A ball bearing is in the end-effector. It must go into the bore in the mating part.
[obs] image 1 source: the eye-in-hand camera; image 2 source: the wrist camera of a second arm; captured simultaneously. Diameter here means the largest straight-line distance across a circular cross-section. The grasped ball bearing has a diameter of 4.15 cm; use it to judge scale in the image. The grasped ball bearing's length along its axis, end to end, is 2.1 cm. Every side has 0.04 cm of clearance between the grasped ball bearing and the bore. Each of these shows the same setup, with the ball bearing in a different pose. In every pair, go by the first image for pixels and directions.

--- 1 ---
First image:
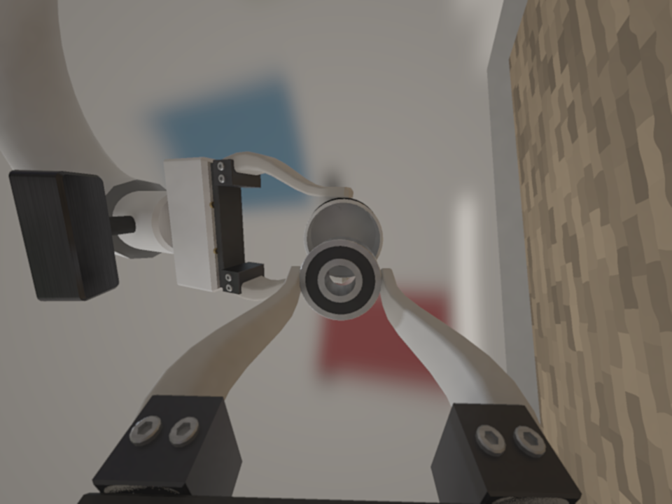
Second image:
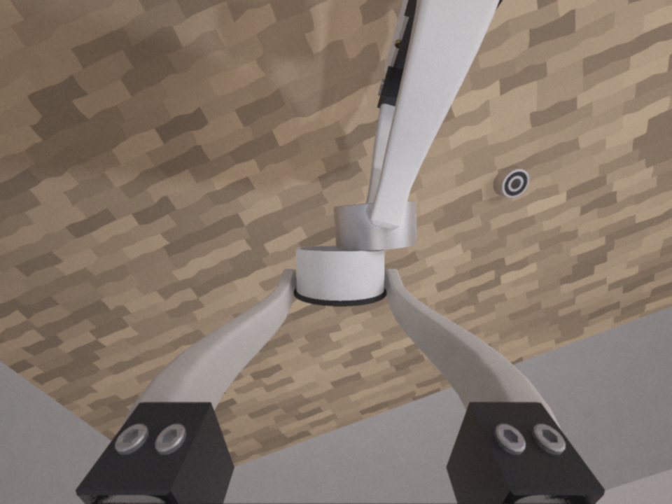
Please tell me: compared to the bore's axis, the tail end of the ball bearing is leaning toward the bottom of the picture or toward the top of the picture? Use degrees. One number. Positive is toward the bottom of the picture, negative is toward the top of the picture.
-4

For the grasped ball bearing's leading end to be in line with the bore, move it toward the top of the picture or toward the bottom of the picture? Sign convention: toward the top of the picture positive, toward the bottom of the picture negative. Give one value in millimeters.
18.5
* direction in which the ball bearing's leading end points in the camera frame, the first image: [0.07, -0.13, 0.99]

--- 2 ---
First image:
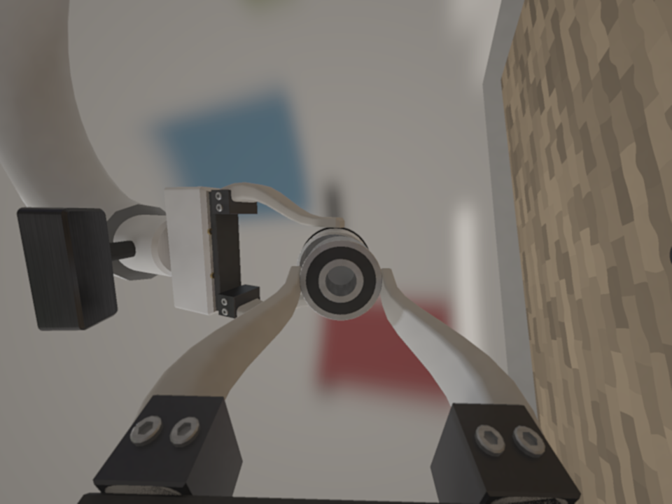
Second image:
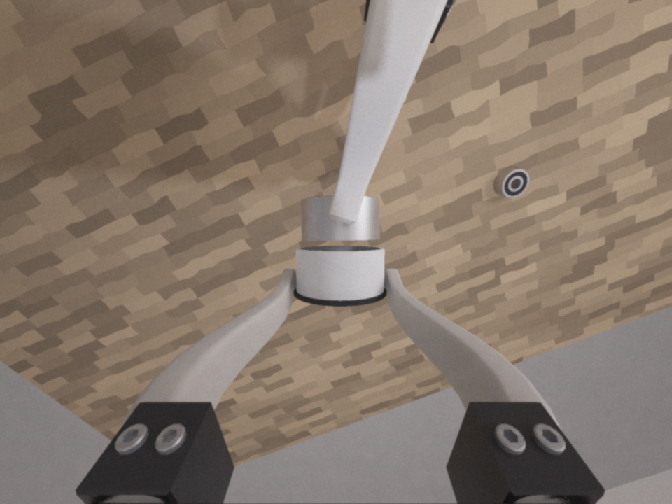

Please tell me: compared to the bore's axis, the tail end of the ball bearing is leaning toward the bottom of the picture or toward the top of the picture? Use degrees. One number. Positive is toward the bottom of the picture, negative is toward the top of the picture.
-1

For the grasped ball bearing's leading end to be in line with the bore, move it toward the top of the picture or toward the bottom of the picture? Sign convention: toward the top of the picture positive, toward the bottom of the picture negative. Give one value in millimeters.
0.3
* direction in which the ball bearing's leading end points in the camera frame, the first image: [-0.01, -0.15, 0.99]

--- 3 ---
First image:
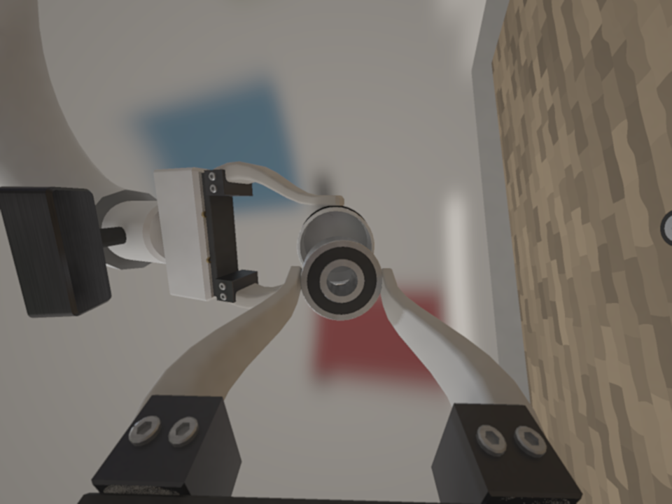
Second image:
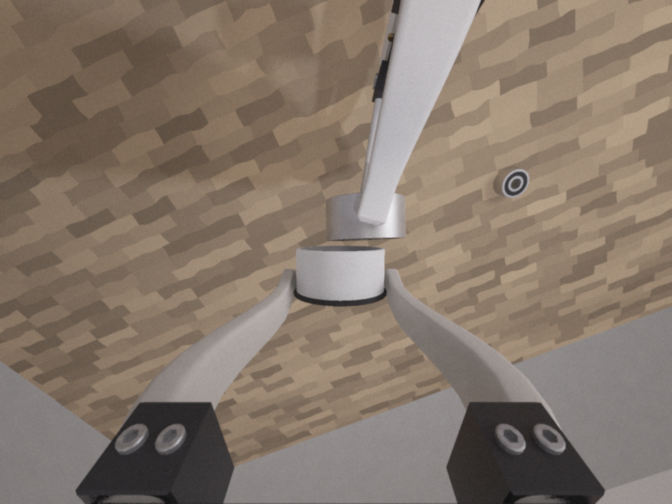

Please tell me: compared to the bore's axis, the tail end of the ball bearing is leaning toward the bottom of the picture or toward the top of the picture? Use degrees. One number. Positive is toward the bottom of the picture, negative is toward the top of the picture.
-2

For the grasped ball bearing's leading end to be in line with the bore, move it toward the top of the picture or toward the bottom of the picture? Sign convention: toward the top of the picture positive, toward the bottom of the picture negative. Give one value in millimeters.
13.5
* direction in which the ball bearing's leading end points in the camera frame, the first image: [-0.09, -0.16, 0.98]
